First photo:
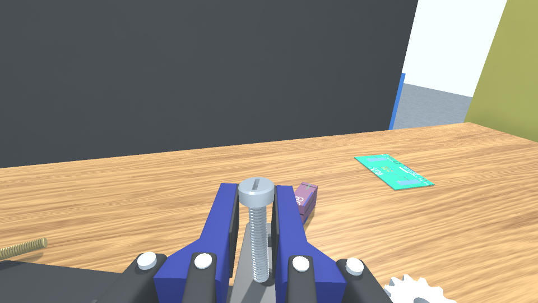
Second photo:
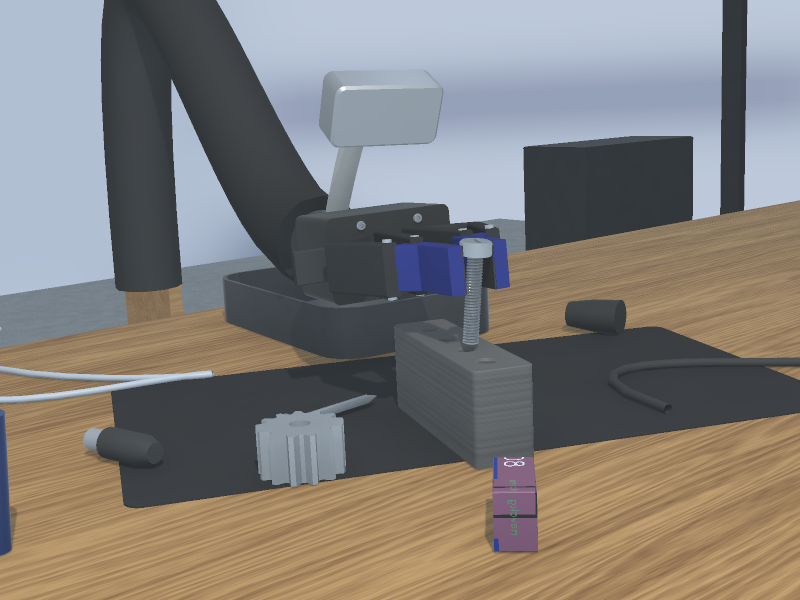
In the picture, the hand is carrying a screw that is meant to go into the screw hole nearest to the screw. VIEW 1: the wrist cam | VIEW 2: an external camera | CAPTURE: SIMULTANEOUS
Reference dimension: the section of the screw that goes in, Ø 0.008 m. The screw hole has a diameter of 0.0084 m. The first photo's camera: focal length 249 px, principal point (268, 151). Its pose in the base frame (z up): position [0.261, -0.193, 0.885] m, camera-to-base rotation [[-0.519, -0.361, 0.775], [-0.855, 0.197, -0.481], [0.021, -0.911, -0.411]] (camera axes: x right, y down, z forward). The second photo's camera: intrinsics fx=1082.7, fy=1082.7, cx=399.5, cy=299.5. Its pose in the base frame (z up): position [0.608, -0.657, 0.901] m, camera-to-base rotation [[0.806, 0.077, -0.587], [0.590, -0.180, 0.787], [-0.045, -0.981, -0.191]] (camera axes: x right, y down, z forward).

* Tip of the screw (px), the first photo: (260, 276)
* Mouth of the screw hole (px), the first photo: (267, 277)
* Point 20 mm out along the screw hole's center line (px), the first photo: (268, 246)
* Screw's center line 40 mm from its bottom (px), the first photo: (257, 203)
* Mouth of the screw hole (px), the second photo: (466, 349)
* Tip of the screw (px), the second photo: (470, 342)
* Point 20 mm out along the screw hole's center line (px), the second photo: (464, 307)
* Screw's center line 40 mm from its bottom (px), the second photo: (475, 260)
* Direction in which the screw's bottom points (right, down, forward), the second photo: [-0.04, 0.97, 0.25]
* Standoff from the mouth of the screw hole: 3 mm
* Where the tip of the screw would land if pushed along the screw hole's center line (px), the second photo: (470, 347)
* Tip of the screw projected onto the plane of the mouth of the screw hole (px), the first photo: (260, 279)
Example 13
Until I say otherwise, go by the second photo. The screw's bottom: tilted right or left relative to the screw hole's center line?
Left
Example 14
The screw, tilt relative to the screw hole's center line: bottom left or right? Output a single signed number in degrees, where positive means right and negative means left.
-4.8
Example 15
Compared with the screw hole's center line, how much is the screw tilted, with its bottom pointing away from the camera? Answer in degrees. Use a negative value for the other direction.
3.2
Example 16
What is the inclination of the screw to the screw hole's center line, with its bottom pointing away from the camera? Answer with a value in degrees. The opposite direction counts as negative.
3.2
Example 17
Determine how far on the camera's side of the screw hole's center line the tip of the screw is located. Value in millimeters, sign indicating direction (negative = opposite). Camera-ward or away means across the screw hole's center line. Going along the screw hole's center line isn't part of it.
-3
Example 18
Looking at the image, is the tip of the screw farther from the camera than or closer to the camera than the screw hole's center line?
Farther
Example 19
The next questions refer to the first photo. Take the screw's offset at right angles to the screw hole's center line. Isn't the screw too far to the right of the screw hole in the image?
No
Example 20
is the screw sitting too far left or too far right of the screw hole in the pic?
too far left
